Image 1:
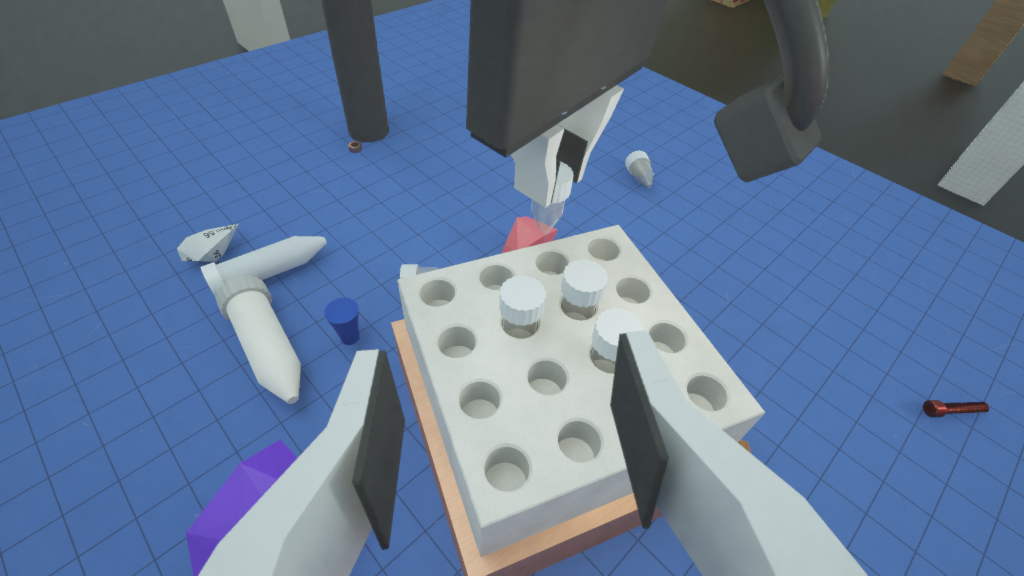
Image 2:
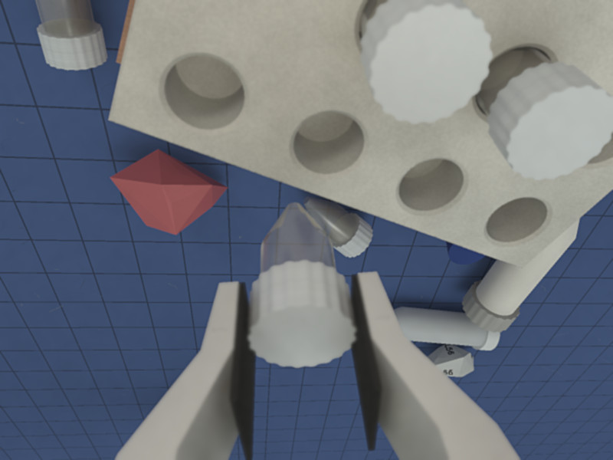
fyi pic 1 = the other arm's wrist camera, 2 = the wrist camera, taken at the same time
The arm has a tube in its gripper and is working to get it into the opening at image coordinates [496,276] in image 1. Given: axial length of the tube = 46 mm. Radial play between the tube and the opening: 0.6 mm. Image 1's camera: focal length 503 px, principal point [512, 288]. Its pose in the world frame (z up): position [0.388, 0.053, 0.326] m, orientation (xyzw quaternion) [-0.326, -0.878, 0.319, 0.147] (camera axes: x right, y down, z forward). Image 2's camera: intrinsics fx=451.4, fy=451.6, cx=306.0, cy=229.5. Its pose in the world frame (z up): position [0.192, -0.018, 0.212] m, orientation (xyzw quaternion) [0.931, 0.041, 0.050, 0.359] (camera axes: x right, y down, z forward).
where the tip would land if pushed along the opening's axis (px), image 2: [293, 192]
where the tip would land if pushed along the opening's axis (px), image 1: [542, 240]
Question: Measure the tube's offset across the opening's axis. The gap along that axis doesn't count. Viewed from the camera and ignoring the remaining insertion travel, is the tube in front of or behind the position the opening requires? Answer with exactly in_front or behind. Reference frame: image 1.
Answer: behind
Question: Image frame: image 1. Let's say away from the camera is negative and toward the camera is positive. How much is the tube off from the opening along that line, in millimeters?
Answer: -34.9 mm
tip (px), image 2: [294, 208]
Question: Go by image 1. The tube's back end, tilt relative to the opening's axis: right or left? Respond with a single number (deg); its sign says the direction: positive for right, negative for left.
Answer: 0
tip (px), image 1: [544, 231]
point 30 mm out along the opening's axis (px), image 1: [498, 240]
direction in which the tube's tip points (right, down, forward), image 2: [-0.06, -0.67, 0.74]
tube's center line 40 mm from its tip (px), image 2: [301, 317]
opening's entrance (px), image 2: [431, 188]
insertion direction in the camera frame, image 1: [-0.05, 0.66, 0.75]
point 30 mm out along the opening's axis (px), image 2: [461, 255]
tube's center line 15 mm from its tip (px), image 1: [546, 213]
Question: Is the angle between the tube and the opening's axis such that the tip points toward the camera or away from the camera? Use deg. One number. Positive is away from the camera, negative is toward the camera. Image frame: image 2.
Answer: 0
